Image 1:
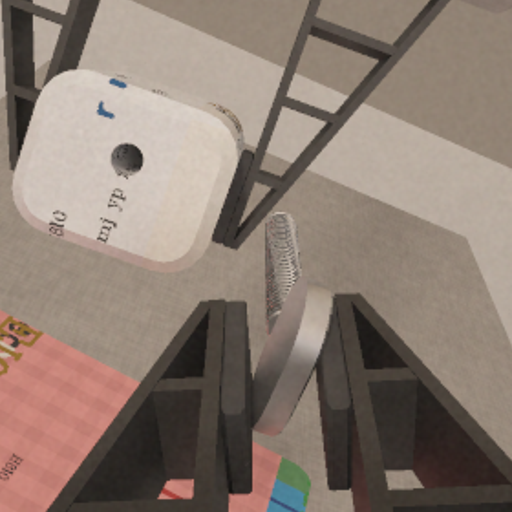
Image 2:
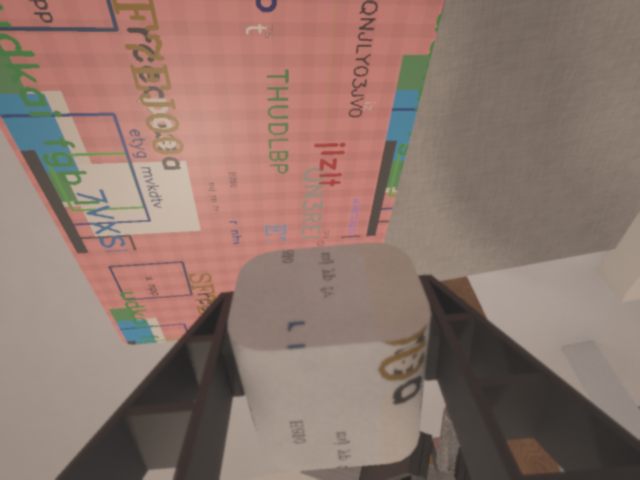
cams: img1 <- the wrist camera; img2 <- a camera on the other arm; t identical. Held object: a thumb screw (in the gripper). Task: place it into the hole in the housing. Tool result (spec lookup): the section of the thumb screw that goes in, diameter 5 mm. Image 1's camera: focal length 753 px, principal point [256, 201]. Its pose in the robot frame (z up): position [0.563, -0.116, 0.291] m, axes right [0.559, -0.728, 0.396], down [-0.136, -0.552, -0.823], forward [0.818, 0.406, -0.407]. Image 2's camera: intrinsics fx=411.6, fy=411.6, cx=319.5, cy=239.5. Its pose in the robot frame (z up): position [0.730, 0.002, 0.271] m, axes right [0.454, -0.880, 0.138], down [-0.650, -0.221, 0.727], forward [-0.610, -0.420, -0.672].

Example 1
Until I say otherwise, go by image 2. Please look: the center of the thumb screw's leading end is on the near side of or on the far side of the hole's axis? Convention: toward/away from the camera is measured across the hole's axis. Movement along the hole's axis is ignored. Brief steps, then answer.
Image 2: tip at [454, 412], hole at [338, 422]
Image 1: tip at [280, 225], hole at [127, 159]
Let g be the gap along the axis, d the offset away from image 2's camera, and s the offset to the right in image 2
s ≈ 25.4 mm
In image 2 it looks -0.1 mm out along the axis: 0.55 g - 0.81 d + 0.19 s = -0.1
In image 1 it looks -15.5 mm out along the axis: 0.21 g + 0.57 d - 0.79 s = -15.5
Solving: g = 1.8 mm, d = 7.3 mm
=> Far side
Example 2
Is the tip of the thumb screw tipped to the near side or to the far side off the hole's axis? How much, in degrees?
Near side, 11 degrees
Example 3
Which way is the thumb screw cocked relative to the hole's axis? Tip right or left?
Left
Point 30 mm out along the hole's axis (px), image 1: [80, 186]
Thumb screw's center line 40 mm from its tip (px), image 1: [288, 365]
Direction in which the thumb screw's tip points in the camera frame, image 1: [0.01, -0.35, 0.94]
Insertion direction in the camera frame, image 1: [0.02, -0.16, 0.99]
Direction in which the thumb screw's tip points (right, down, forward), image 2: [-0.14, -0.72, -0.67]
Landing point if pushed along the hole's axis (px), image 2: [455, 407]
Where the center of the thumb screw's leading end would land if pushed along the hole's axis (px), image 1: [280, 223]
